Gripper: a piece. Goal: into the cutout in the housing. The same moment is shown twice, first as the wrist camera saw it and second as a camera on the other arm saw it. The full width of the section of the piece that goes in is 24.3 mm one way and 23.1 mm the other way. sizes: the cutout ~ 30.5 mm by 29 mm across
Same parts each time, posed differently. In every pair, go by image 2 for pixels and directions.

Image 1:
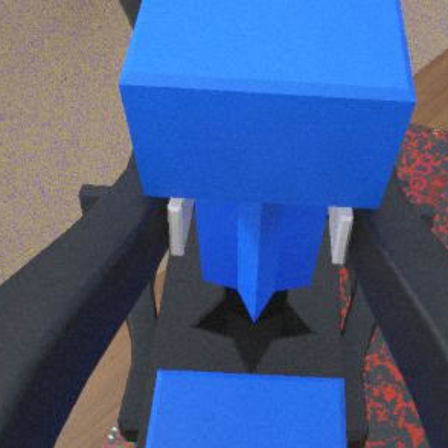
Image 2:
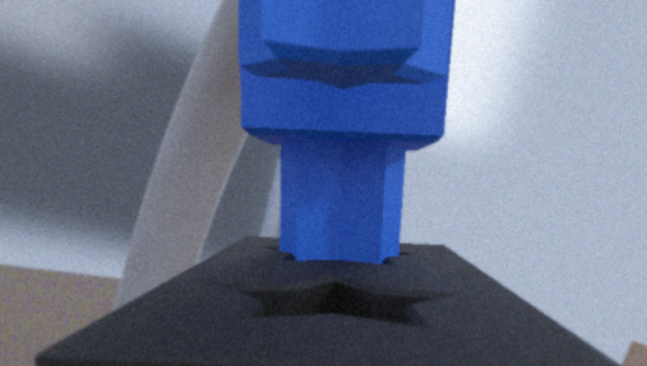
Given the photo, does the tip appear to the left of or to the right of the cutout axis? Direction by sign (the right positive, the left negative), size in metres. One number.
0.0000

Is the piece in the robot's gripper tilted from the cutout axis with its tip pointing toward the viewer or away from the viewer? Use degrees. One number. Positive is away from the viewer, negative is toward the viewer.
0

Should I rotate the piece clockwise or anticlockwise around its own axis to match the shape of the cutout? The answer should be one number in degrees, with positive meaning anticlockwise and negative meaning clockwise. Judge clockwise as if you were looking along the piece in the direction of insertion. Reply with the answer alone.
0

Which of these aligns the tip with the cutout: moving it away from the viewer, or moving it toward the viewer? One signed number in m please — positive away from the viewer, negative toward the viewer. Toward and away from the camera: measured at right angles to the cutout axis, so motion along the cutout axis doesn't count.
0.0000

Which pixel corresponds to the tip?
(341, 75)

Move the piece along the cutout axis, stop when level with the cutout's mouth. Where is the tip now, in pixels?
(333, 296)

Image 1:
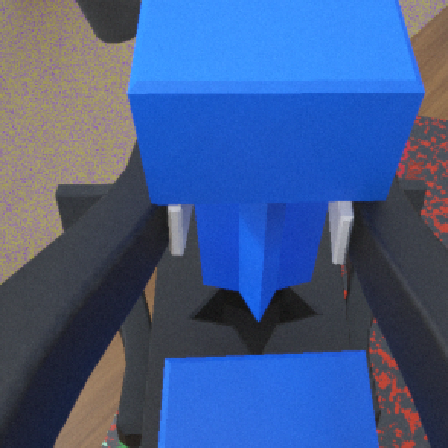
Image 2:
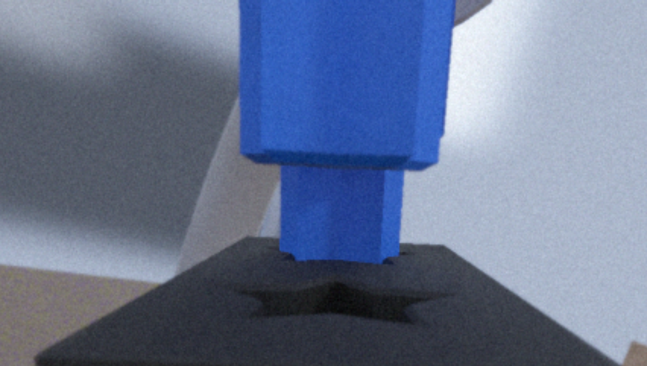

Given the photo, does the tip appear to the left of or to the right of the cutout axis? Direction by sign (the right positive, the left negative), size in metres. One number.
0.0000

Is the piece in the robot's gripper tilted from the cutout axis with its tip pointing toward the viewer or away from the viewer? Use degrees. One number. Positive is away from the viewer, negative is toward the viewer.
0

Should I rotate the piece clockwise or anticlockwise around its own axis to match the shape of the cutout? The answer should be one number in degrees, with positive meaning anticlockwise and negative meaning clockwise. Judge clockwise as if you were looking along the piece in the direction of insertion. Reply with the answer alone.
0

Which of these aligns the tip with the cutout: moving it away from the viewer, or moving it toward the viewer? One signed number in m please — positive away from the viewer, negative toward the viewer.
0.0000

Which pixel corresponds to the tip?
(338, 167)

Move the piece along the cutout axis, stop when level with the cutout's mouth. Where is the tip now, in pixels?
(333, 296)

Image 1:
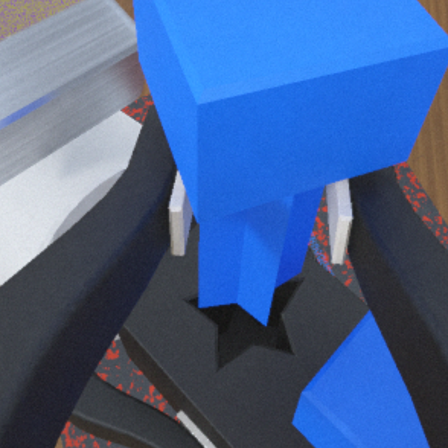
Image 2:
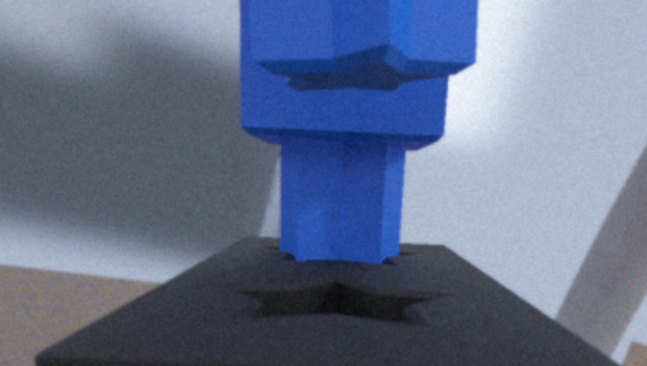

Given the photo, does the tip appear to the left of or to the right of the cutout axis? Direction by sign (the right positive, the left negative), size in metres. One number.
0.0021

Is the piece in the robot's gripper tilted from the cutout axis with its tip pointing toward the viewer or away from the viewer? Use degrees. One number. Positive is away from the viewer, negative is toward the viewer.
0

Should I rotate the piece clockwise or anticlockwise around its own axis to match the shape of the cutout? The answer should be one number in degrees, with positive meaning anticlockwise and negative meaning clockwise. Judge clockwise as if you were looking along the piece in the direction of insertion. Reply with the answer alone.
25

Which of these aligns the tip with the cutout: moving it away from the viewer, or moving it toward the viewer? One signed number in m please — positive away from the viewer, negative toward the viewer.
-0.0007

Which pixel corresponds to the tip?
(360, 79)

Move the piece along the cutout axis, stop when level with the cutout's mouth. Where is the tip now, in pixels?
(350, 296)

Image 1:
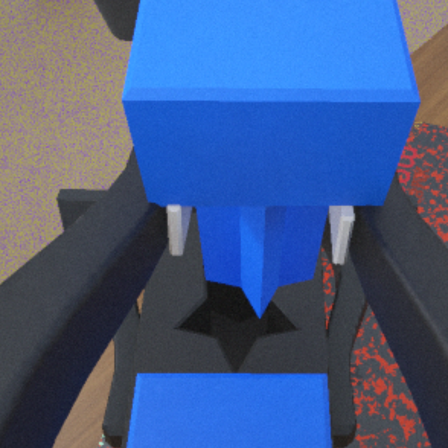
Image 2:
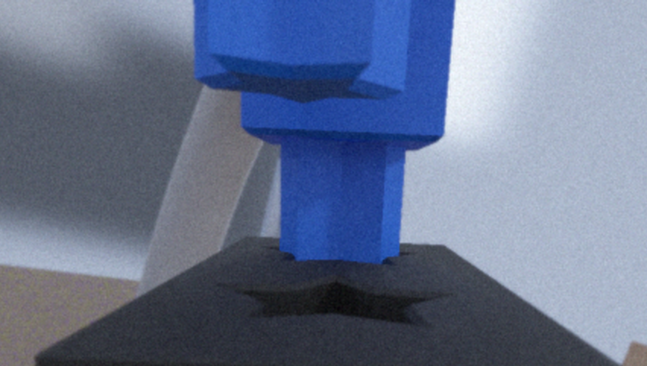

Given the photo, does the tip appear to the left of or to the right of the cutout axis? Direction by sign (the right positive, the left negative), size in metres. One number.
-0.0049

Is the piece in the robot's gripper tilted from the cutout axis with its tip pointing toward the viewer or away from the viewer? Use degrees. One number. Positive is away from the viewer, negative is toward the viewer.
-1

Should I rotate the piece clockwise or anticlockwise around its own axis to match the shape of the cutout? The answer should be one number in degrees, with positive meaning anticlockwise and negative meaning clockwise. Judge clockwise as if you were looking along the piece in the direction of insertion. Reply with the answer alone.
-1

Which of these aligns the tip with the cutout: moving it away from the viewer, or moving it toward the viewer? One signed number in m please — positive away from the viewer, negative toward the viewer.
0.0010

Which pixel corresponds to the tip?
(297, 89)

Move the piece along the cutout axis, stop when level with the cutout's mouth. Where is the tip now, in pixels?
(294, 296)
